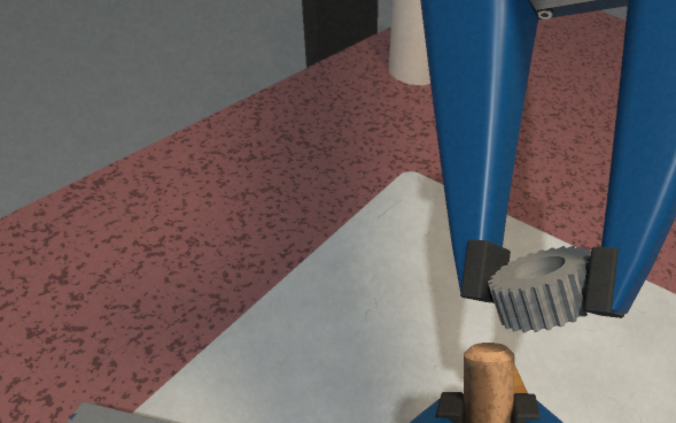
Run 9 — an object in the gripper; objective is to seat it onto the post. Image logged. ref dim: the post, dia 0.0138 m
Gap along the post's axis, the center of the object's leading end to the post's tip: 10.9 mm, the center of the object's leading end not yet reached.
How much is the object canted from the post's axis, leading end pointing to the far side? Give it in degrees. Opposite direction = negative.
12.1
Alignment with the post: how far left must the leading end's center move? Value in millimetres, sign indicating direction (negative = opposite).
16.2
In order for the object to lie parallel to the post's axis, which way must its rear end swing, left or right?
Right
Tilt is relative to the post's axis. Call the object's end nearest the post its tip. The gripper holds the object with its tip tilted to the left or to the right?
The tip is tilted to the right.
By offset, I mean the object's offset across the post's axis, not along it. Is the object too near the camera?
No
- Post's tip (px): (489, 347)
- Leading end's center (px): (550, 306)
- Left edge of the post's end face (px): (471, 346)
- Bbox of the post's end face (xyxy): [471, 342, 507, 352]
